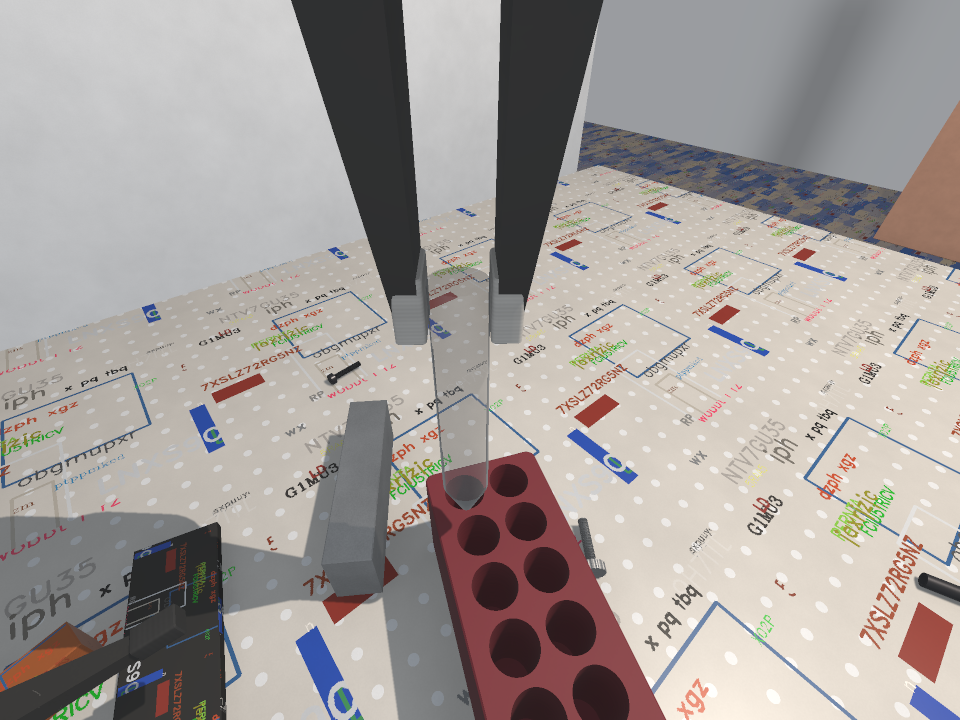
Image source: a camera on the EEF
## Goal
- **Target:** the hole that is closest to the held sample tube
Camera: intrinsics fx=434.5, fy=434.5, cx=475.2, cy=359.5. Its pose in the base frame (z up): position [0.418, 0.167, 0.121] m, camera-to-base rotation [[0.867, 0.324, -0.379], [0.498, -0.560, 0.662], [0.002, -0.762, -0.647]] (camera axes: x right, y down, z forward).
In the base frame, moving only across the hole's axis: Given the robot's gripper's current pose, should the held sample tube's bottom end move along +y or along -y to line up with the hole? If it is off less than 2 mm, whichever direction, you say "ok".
ok

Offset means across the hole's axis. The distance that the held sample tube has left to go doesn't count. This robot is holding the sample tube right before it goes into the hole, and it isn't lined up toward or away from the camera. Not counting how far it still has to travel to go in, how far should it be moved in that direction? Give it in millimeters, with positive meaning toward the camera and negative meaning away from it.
+4.7 mm

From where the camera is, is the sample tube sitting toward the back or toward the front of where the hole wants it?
back

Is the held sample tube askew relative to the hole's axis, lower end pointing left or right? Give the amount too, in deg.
1° right

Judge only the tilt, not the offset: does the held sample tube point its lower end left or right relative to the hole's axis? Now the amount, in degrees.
1° right

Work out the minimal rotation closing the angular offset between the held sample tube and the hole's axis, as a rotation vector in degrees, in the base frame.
[2, 2, 0]

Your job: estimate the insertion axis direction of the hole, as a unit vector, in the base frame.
[0.00, 0.00, -1.00]

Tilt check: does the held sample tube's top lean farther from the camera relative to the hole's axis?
Yes
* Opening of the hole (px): [478, 534]
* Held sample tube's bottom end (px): [466, 505]
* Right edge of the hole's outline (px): [499, 534]
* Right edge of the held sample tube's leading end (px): [471, 505]
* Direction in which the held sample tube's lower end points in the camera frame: [0.01, 0.80, 0.61]
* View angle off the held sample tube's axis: 34°
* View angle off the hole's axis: 28°

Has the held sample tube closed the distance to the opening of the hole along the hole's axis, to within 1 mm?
No
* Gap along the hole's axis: 17.1 mm
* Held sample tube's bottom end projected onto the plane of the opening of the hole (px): [466, 525]
